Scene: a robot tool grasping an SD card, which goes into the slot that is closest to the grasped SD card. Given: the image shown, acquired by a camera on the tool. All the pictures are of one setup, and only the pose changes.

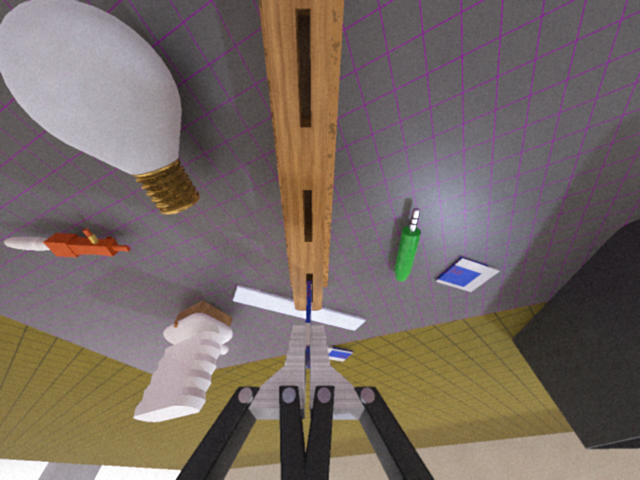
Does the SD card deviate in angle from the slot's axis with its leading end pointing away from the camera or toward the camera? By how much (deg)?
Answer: 0°
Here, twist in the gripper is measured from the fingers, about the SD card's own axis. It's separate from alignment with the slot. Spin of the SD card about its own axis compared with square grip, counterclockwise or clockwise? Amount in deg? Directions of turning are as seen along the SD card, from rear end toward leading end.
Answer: 0°
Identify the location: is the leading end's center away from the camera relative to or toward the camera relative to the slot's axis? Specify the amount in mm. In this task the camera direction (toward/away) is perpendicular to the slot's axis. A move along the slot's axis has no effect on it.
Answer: 0 mm
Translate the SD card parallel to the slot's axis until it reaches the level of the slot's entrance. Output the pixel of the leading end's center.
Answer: [309, 288]

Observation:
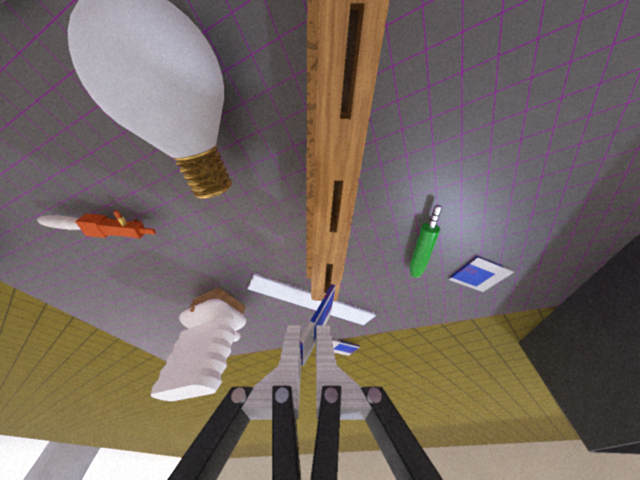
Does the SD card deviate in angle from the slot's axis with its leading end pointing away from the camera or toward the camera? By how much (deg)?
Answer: away, 3°
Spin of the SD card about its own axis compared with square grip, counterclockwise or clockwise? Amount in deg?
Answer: clockwise, 2°
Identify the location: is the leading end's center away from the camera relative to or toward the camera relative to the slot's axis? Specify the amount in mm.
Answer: away, 2 mm
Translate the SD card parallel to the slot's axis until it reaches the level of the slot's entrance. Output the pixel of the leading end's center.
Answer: [331, 281]

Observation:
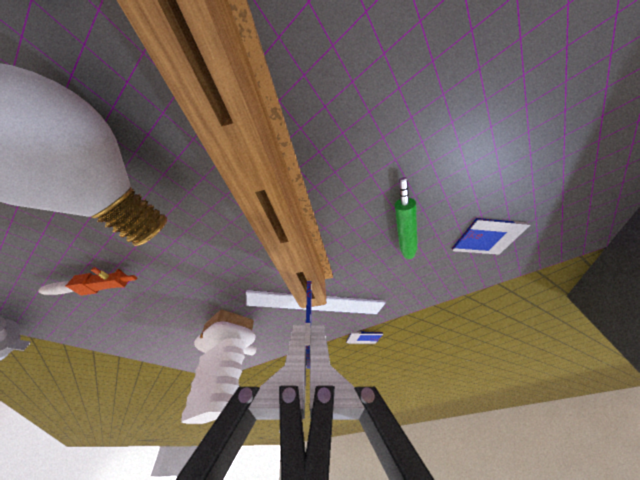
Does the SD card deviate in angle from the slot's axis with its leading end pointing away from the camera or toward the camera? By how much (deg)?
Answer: away, 4°
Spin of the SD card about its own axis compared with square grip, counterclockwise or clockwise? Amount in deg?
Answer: 0°
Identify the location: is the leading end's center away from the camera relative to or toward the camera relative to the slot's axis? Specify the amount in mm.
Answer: away, 5 mm
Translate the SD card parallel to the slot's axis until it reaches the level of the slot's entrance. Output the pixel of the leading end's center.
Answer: [309, 292]
